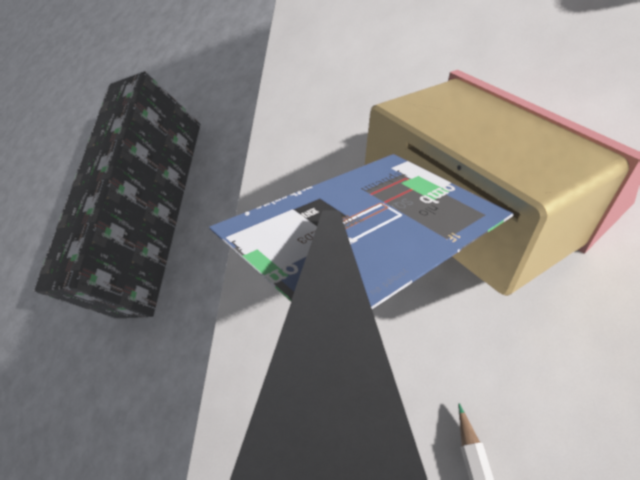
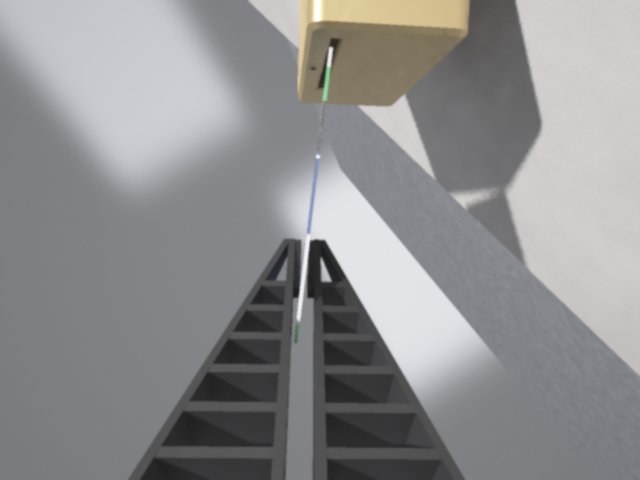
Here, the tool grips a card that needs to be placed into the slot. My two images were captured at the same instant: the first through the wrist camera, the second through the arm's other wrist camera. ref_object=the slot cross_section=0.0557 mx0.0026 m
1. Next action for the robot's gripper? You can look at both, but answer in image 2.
Swing the card's tail end 5 degrees to the right and 7 degrees further from the camera, pivoting on its tip. Twist it 3 degrees clockwise, as seen from its tail end. Then slide it straight in.
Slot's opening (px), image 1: [456, 178]
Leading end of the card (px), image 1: [447, 182]
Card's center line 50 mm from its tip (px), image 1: [355, 228]
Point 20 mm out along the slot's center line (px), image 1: [418, 195]
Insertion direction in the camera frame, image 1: [0.82, -0.38, 0.43]
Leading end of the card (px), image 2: [326, 83]
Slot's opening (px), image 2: [326, 68]
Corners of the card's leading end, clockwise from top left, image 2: [329, 48], [332, 49], [323, 108], [321, 108]
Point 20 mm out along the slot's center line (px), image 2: [325, 126]
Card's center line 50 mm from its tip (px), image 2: [309, 224]
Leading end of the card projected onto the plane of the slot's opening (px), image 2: [326, 68]
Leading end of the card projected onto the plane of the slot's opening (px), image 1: [456, 178]
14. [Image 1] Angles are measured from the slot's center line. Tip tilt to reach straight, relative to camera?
9° toward the camera.
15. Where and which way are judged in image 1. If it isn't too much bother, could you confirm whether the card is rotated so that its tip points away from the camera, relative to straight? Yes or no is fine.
Yes
